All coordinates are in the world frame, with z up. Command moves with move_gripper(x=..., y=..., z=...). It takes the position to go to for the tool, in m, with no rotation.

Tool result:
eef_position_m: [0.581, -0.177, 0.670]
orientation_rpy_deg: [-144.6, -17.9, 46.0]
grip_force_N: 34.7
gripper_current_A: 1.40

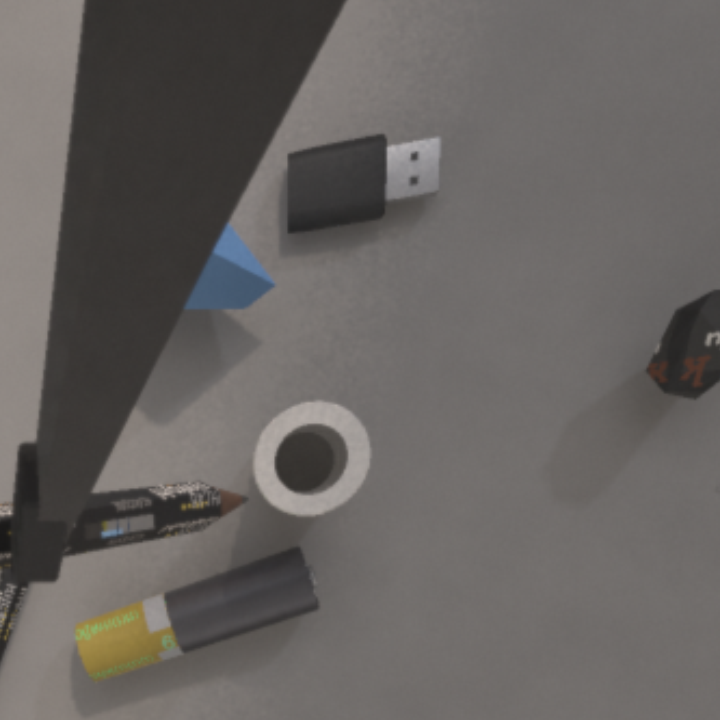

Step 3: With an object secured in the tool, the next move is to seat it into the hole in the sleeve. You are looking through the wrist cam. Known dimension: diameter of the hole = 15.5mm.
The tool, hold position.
move_gripper(x=0.581, y=-0.177, z=0.670)
